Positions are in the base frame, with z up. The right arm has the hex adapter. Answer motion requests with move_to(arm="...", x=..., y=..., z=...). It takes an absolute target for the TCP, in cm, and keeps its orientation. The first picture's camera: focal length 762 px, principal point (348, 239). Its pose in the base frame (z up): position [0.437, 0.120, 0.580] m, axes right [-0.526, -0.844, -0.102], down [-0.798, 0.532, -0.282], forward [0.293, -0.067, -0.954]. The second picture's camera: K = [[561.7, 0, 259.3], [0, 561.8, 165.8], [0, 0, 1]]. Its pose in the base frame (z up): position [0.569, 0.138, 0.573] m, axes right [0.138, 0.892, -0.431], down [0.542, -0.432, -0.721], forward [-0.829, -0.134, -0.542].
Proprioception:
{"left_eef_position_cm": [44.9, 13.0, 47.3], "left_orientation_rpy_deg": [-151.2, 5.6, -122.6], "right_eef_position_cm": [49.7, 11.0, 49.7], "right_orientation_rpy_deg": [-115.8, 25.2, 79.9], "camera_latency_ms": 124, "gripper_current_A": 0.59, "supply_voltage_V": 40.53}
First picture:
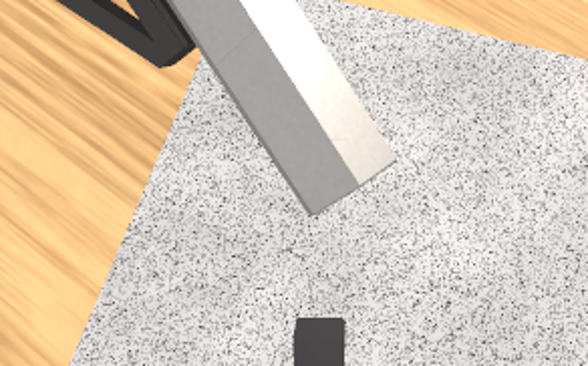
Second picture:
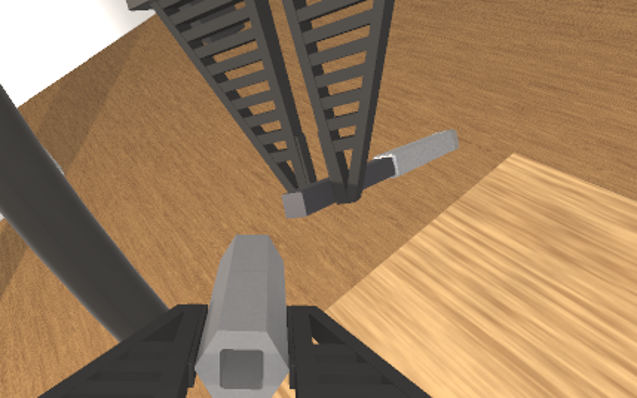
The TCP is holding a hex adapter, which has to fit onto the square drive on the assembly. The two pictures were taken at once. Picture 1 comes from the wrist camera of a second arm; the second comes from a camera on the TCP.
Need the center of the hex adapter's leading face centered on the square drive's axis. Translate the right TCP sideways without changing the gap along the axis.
move_to(arm="right", x=49.4, y=11.5, z=50.5)
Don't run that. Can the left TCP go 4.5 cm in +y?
move_to(arm="left", x=44.9, y=17.5, z=47.3)
